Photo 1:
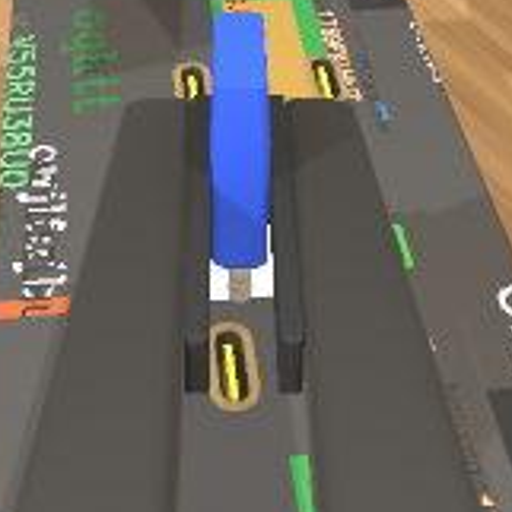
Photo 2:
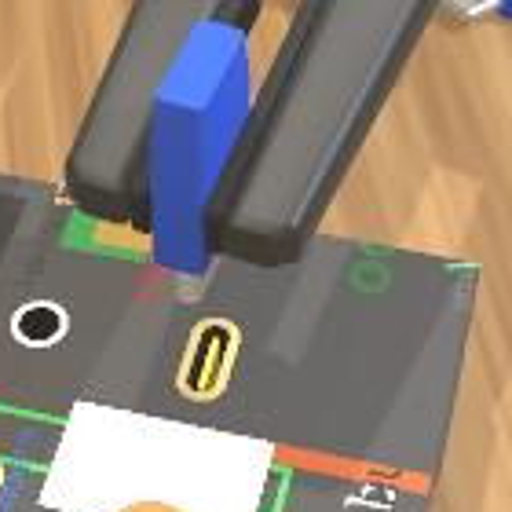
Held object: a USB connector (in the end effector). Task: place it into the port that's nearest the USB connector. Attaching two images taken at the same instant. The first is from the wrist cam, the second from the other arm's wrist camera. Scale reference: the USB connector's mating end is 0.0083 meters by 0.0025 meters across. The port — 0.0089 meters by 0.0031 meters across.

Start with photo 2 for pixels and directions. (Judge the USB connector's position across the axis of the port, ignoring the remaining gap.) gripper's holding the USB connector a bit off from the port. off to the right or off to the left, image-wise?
to the left

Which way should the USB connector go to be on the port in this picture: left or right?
right

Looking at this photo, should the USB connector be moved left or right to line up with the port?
It should be moved right.

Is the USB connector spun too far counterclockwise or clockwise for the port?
Clockwise
